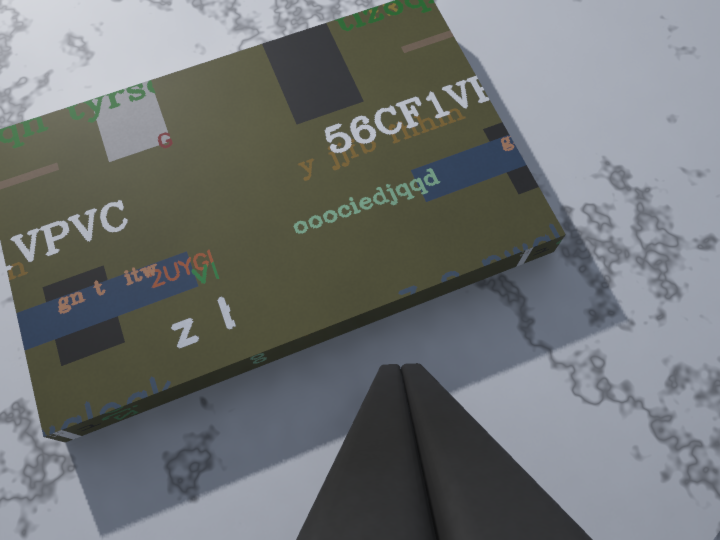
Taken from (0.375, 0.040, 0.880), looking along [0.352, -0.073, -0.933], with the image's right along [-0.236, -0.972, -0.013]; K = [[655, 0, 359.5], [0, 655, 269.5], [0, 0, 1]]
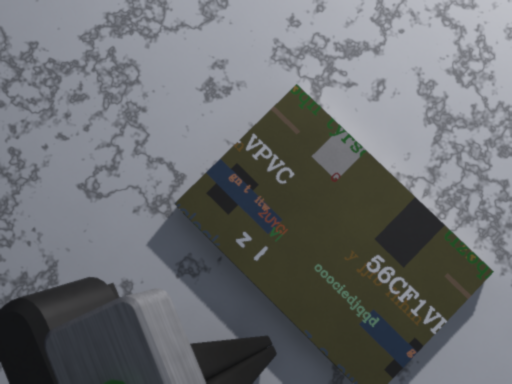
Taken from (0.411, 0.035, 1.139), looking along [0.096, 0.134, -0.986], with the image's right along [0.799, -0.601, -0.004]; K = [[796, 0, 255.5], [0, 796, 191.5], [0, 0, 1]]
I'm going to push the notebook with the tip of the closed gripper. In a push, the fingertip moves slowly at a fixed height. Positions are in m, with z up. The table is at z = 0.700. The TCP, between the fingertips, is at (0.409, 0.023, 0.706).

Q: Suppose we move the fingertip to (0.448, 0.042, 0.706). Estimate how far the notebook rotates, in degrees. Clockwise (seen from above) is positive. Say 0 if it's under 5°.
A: 0
